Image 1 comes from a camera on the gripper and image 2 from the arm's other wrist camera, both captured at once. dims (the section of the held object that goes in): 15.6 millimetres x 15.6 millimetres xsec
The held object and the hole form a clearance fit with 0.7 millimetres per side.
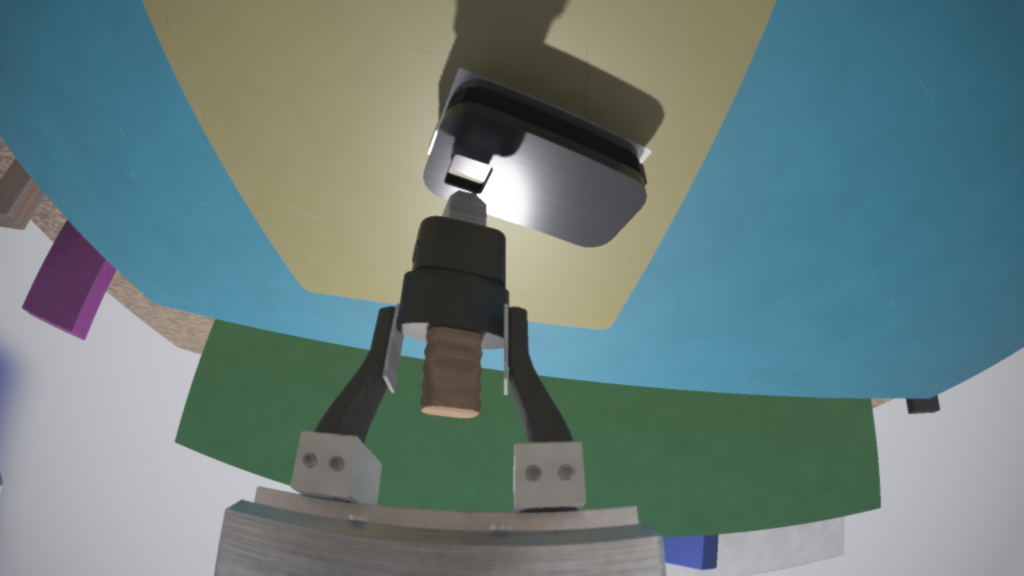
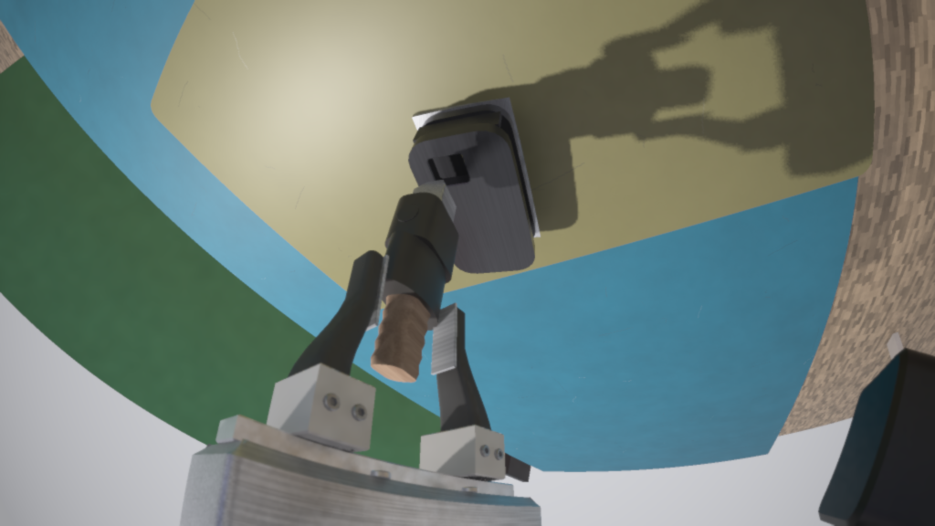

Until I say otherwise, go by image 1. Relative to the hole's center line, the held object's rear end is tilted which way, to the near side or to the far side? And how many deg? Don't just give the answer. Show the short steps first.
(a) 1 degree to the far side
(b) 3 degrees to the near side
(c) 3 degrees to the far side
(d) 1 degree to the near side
If it were straight, the held object would be seen about 44° from end-on
It's seen about 47° from end-on
Its rear end leans 47 - 44 = 3° to the far side, so its tip points to the near side
Final answer: c

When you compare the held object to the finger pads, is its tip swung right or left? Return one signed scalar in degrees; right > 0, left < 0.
0

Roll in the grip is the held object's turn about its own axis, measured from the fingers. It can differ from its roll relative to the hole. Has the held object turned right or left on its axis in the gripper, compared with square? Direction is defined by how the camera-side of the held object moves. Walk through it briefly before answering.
Across its tip, its midline runs from x=455, y=195 to x=474, y=200
Square in the fingers, that would run from x=455, y=198 to x=474, y=198
So it's rolled about 21° right
Final answer: Right

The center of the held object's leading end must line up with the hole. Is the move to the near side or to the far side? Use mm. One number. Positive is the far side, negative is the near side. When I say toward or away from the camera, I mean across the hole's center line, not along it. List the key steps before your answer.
Image 1: tip at x=464, y=198, hole at x=468, y=175
Image 2: tip at x=438, y=187, hole at x=449, y=171
Let g be the gap along the axis, d the offset away from image 1's camera, and s the offset to the right in image 1
s ≈ 0.9 mm
In image 1 it looks 9.7 mm out along the axis: 0.66 g + 0.75 d = 9.7
In image 2 it looks -2.8 mm across the axis (right is positive): -0.77 d + 0.63 s = -2.8
Solving: g = 9.7 mm, d = 4.4 mm
Final answer: -4.4

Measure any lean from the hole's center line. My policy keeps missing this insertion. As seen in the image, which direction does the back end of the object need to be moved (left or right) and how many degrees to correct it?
Left, 6 degrees

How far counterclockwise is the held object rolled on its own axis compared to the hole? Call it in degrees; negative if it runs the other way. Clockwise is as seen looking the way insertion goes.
1

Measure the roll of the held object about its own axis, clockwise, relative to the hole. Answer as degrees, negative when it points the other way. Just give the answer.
-1

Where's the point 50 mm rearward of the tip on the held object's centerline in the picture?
x=456, y=303

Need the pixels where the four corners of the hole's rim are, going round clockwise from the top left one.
x=455, y=154, x=493, y=168, x=480, y=194, x=444, y=182

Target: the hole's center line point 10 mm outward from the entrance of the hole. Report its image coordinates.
x=464, y=190

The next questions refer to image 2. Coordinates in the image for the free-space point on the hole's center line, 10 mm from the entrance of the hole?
x=445, y=183

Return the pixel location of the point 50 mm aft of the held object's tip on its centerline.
x=415, y=277

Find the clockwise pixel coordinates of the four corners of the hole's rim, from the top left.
x=426, y=159, x=460, y=153, x=470, y=182, x=438, y=187

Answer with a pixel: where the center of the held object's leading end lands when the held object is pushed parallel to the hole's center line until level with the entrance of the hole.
x=441, y=175

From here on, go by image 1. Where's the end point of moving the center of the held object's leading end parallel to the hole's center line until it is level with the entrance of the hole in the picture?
x=468, y=183

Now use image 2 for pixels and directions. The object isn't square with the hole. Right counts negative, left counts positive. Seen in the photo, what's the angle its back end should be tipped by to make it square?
2°

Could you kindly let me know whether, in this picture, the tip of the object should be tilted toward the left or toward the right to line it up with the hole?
The tip should be tilted toward the right.
